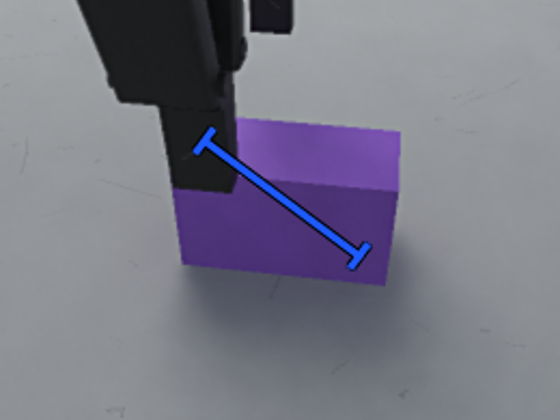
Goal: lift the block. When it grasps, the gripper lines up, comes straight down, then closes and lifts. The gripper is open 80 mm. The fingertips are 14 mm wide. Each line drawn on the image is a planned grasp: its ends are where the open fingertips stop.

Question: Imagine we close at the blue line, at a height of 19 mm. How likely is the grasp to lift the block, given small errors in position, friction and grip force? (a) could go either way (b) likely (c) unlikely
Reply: b
